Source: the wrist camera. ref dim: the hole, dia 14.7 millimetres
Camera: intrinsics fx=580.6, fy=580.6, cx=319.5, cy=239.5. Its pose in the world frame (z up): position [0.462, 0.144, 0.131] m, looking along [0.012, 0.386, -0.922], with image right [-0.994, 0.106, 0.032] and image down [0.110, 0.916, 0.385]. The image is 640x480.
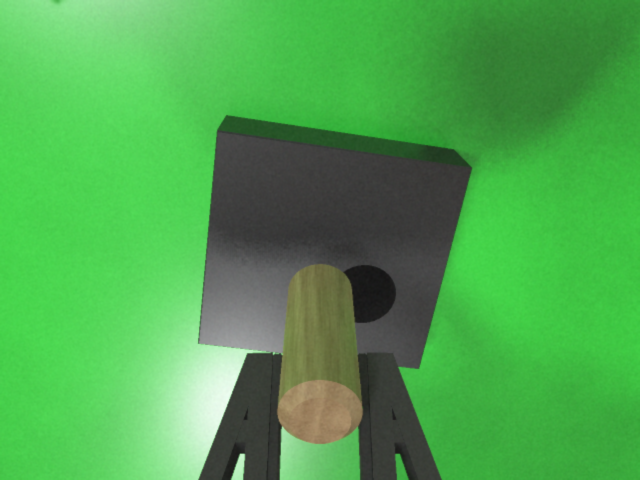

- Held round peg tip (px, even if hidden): (320, 286)

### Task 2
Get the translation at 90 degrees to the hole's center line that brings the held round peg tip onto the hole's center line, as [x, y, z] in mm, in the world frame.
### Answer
[-9.1, 10.4, 0.0]
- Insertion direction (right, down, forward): [-0.03, -0.39, 0.92]
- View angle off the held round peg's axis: 32°

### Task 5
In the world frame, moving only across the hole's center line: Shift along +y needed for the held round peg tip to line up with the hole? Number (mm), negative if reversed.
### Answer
10
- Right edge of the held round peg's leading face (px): (342, 284)
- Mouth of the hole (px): (363, 294)
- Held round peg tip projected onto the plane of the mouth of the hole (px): (317, 257)

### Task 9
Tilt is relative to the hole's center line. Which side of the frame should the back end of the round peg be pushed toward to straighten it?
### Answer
Right
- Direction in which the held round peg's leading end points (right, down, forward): [0.00, -0.47, 0.88]

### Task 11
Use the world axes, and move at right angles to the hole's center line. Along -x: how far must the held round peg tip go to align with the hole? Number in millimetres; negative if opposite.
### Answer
9

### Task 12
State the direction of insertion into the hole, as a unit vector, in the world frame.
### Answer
[0.00, 0.00, -1.00]

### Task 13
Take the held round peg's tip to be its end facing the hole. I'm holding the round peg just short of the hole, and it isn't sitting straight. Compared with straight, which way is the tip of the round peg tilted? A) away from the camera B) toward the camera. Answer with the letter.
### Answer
B

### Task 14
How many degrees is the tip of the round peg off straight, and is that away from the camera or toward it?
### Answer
5°, toward the camera

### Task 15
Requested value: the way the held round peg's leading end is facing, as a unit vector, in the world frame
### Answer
[-0.04, -0.09, -1.00]
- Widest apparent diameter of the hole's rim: 66 px
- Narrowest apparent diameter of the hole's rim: 57 px
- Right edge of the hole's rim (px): (395, 289)
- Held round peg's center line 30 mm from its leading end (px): (320, 395)
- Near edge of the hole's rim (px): (359, 265)

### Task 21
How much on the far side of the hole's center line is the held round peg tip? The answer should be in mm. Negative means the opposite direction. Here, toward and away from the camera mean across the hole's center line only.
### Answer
-11

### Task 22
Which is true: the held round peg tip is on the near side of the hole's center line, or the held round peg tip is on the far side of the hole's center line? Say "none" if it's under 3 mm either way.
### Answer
Near side
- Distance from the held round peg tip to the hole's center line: 14 mm
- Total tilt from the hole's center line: 5°
